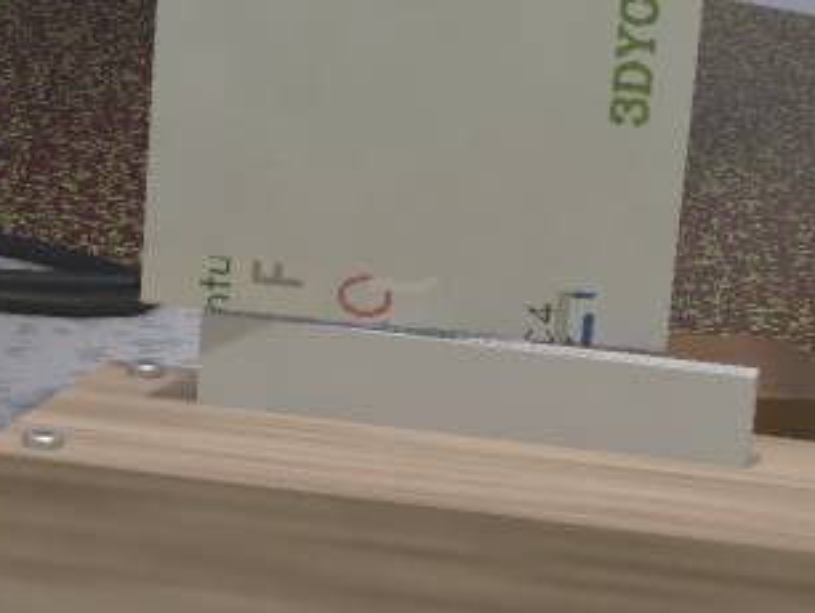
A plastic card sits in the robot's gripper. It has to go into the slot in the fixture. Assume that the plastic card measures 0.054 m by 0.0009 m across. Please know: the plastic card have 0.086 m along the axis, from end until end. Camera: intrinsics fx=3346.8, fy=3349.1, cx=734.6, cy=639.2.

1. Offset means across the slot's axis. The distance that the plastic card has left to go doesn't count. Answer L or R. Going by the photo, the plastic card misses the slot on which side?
L

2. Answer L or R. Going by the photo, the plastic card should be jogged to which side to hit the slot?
R

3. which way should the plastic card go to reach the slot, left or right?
right

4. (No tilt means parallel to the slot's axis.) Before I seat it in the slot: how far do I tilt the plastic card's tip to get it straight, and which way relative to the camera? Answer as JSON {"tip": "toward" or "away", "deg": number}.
{"tip": "toward", "deg": 3}

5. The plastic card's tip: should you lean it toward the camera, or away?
toward

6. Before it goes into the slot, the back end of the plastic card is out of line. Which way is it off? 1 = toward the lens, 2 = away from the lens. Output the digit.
1
